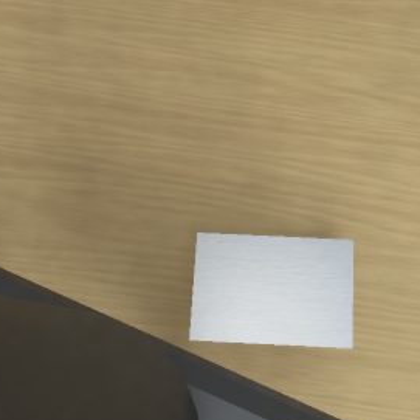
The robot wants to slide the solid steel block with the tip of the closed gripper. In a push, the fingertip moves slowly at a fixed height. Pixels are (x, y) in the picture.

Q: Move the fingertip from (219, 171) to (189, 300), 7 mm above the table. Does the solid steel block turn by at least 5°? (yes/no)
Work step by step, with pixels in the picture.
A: In the picture, it goes mostly down.
The center of mass is at (271, 292).
The push's line passes left of the center of mass.
Pushing down, left of the center of mass, turns it counterclockwise.
Answer: yes
